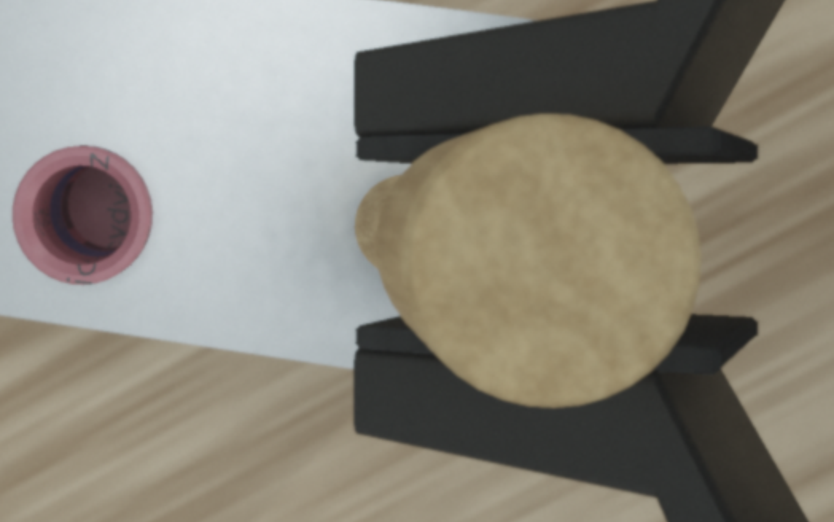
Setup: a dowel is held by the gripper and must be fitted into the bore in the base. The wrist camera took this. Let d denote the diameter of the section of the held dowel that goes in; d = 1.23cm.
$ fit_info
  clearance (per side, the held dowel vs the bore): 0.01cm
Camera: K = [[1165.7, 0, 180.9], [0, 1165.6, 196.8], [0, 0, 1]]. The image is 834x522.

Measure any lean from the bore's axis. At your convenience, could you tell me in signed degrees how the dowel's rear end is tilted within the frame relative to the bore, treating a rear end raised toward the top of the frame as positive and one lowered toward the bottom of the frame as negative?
+3°

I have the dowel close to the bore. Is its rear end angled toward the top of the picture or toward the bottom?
Top

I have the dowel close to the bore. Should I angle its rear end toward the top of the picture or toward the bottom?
Bottom

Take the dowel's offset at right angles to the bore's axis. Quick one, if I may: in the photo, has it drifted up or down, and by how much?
Down, 1 mm

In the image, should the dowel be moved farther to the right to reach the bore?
No
